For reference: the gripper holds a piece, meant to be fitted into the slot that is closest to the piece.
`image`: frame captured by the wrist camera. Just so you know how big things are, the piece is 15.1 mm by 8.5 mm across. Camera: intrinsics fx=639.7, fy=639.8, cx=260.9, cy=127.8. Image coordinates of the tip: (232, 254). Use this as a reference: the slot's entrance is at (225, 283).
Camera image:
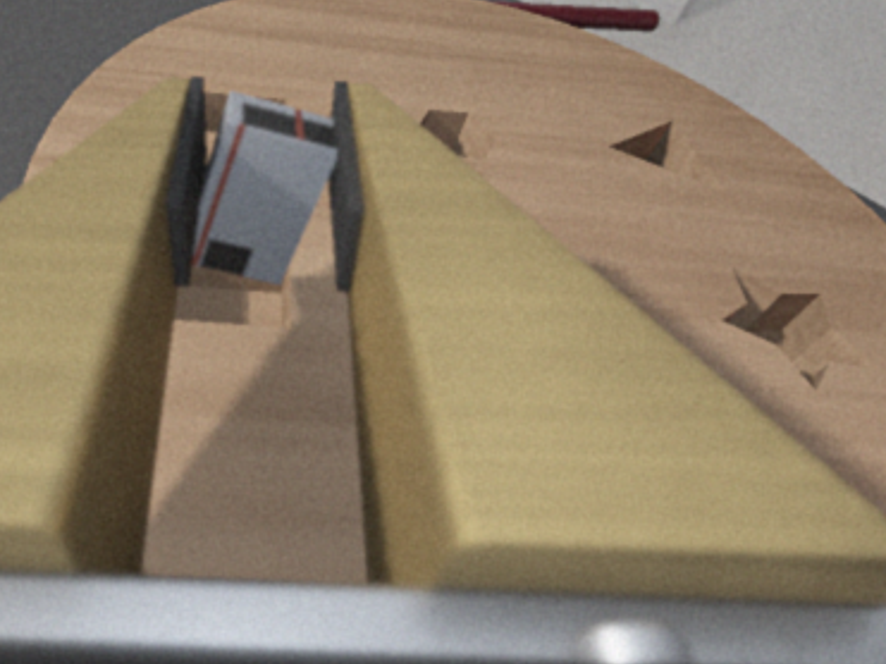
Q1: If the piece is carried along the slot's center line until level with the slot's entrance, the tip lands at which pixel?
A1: (227, 303)
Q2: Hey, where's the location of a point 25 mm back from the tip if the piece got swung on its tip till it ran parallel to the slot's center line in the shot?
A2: (246, 129)
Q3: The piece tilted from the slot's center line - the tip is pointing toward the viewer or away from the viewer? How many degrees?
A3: Toward, 9°
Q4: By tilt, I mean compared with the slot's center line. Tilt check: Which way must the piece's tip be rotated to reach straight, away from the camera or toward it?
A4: The tip must be rotated 9° away from the camera.
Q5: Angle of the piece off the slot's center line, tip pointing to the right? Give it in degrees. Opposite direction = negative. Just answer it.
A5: -11
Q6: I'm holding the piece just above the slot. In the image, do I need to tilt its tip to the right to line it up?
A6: Yes
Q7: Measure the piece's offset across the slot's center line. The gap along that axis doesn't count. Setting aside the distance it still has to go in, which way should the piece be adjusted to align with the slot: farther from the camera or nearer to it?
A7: Farther
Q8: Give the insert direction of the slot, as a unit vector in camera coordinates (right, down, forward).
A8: [-0.10, 0.77, 0.63]
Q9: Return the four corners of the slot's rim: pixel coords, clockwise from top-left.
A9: (165, 242), (289, 252), (291, 328), (152, 318)
